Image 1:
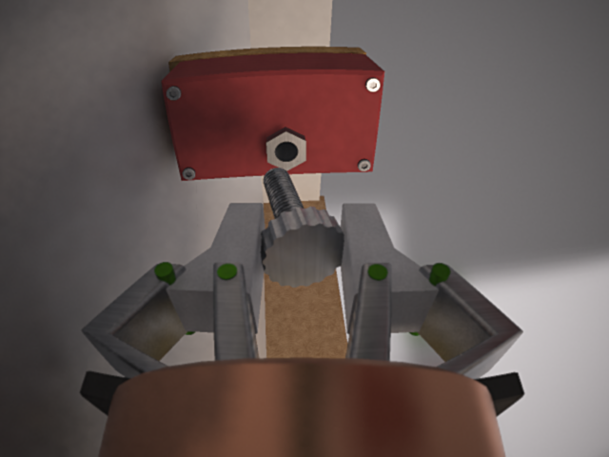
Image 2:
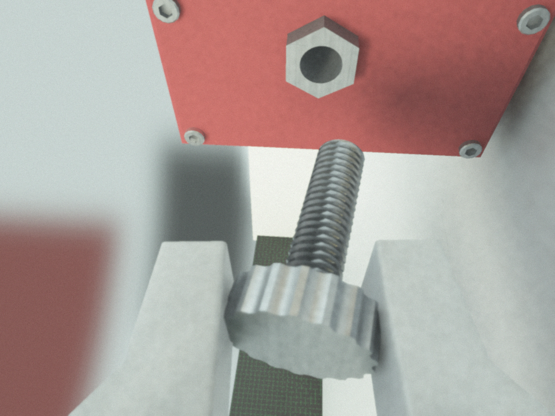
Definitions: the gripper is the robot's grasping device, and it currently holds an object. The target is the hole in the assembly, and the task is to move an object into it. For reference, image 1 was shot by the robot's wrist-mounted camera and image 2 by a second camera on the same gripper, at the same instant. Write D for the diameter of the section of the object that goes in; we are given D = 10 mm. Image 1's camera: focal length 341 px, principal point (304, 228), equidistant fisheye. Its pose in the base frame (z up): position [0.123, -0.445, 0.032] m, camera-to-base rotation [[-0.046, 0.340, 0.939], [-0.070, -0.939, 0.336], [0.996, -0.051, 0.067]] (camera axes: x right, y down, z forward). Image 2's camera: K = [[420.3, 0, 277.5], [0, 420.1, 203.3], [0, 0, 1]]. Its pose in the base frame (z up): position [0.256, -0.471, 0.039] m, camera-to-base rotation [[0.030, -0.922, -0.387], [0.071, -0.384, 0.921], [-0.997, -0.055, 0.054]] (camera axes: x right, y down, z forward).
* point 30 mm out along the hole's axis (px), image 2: (318, 154)
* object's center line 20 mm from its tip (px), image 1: (288, 211)
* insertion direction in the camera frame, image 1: [-0.08, -0.66, 0.75]
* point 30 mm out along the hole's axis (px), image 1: (289, 191)
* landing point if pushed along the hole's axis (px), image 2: (339, 78)
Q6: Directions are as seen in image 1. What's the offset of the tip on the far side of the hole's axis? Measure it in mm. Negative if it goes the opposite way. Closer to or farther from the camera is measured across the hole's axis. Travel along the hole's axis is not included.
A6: -3.6
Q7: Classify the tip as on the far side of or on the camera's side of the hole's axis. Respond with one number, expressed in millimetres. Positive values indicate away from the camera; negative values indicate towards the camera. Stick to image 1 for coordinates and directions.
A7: -3.6
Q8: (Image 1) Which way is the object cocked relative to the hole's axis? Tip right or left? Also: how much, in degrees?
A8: left, 10°
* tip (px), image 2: (341, 156)
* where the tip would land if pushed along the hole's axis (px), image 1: (275, 145)
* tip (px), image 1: (276, 178)
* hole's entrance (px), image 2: (320, 65)
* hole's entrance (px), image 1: (286, 151)
